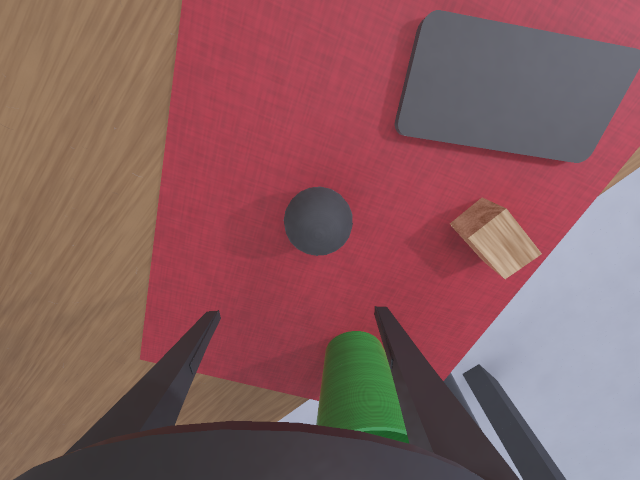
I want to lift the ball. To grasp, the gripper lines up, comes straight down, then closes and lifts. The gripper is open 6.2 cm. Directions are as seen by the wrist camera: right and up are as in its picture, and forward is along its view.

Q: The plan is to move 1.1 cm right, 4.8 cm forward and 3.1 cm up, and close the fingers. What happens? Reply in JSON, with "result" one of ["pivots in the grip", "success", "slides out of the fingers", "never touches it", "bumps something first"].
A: {"result": "never touches it"}

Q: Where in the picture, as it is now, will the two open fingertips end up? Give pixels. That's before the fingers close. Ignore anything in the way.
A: (270, 237) and (375, 235)
